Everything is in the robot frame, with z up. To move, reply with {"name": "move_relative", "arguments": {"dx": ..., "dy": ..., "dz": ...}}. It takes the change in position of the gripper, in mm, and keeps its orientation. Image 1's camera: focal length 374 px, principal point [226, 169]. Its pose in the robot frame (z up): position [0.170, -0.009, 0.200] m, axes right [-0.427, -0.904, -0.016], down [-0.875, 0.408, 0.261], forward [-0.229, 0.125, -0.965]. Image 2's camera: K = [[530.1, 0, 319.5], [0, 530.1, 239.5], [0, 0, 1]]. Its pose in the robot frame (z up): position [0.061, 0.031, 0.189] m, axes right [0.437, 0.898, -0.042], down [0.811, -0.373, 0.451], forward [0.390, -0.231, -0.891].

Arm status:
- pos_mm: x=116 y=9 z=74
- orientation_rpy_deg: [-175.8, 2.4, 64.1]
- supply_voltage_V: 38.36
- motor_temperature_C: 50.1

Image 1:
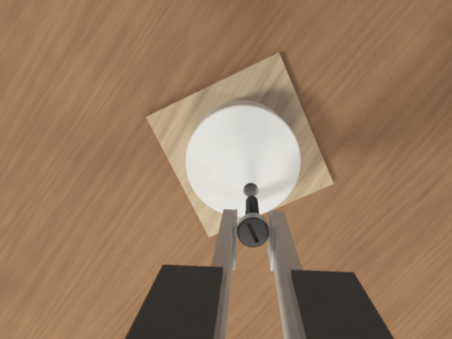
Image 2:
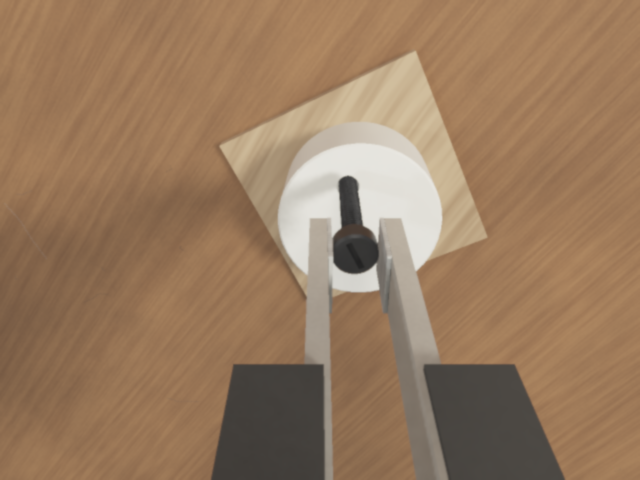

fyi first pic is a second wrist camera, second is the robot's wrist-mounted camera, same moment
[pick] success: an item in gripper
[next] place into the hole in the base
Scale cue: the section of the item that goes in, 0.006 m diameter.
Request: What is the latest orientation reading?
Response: [-175.8, 2.4, 64.1]
